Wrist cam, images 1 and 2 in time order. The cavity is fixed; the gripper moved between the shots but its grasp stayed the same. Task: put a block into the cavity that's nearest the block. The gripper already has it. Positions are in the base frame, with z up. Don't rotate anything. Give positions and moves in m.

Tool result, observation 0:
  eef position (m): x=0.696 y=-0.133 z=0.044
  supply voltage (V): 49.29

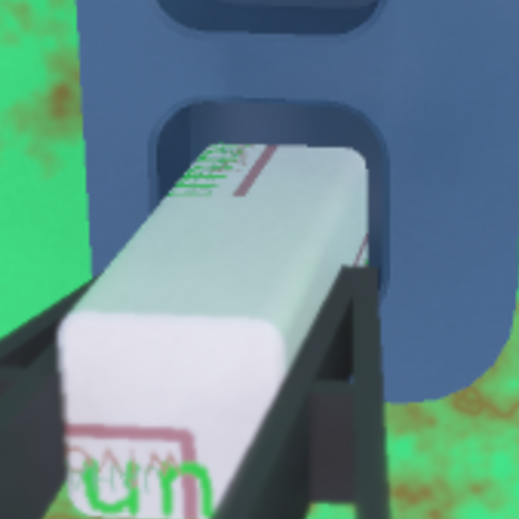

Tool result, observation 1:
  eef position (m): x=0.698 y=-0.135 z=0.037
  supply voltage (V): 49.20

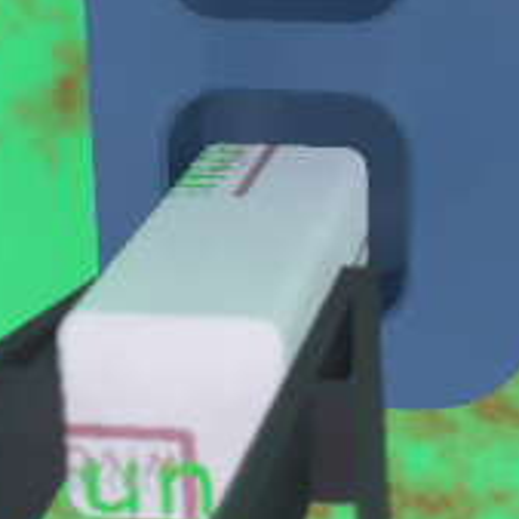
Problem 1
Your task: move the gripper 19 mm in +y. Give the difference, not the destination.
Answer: x=0.000 y=0.019 z=0.000
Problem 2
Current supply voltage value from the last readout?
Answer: 49.20 V
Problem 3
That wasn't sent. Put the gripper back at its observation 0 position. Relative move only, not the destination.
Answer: x=-0.002 y=0.002 z=0.007
